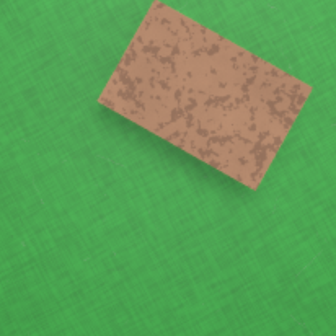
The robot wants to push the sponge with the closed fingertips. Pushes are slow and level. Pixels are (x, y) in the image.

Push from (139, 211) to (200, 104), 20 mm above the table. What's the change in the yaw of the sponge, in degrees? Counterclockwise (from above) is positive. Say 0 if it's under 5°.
0
